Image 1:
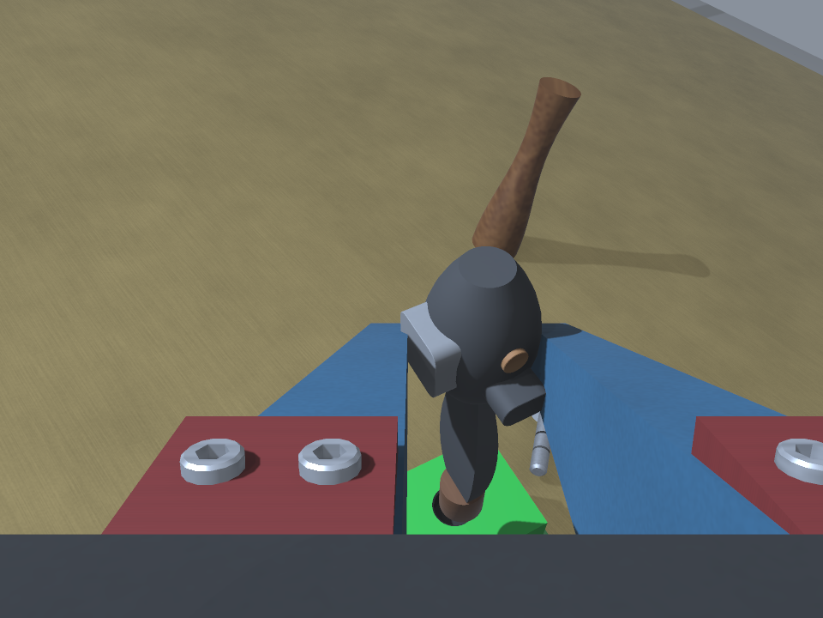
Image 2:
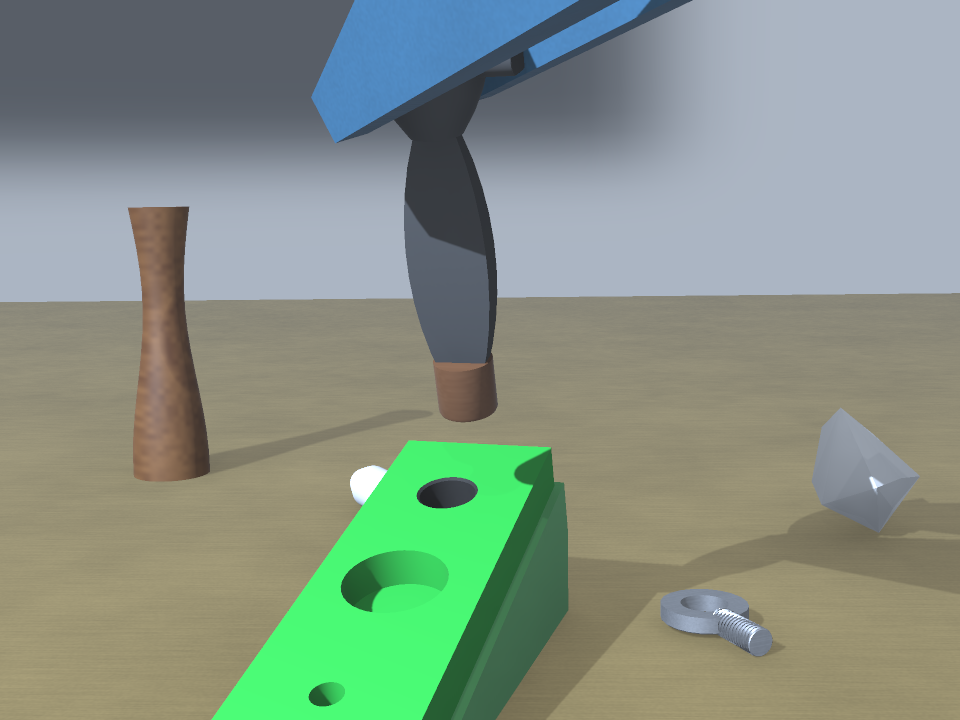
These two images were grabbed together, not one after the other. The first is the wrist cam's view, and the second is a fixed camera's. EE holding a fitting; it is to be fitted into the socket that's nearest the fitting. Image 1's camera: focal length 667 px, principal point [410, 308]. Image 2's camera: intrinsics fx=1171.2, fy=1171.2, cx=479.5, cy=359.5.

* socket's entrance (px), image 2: [447, 492]
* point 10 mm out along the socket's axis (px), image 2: [441, 448]
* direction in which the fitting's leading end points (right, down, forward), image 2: [0.10, 0.91, 0.40]
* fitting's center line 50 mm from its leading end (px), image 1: [473, 391]
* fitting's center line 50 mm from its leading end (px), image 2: [438, 150]
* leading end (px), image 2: [468, 409]
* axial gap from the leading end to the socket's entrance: 21 mm
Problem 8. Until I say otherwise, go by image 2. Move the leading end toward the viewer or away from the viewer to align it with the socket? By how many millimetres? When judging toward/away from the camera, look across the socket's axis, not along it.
away, 6 mm
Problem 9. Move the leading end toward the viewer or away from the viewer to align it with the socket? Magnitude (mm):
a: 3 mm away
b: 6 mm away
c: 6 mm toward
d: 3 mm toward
b
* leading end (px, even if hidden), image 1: [460, 502]
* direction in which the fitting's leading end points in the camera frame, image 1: [0.01, 0.65, 0.76]
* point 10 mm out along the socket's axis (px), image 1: [455, 489]
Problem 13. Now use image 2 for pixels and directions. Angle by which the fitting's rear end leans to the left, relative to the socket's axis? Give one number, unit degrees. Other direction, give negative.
0.2
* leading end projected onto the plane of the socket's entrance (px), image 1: [456, 534]
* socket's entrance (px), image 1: [453, 505]
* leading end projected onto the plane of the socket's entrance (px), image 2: [479, 504]
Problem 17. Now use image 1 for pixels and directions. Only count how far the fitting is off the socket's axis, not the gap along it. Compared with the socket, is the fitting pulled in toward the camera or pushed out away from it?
Pulled in
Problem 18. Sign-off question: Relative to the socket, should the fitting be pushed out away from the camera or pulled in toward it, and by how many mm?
Out away from the camera, 8 mm
